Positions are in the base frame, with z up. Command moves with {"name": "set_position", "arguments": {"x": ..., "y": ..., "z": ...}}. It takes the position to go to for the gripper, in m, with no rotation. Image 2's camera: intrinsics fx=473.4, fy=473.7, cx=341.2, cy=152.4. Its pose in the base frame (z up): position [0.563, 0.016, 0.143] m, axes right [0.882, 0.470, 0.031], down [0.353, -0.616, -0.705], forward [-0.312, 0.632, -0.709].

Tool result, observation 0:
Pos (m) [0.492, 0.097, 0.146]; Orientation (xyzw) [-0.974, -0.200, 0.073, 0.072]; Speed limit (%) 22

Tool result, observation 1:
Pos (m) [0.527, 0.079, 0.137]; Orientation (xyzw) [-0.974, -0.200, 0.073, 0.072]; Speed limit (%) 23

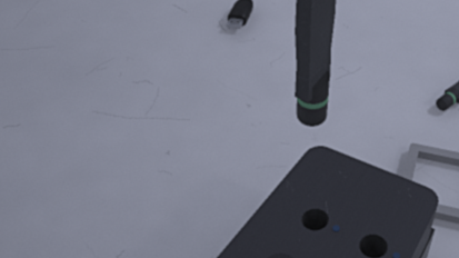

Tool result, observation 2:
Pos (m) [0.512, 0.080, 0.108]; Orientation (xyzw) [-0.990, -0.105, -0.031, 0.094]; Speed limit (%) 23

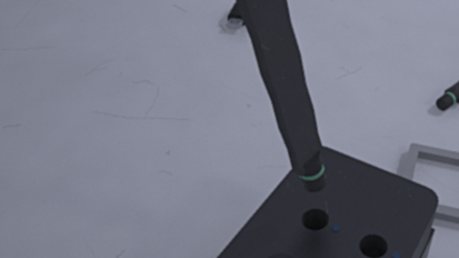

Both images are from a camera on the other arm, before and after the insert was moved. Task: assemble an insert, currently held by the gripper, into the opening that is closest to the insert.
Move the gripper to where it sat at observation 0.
{"name": "set_position", "arguments": {"x": 0.492, "y": 0.097, "z": 0.146}}

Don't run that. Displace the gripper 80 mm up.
{"name": "set_position", "arguments": {"x": 0.512, "y": 0.080, "z": 0.188}}
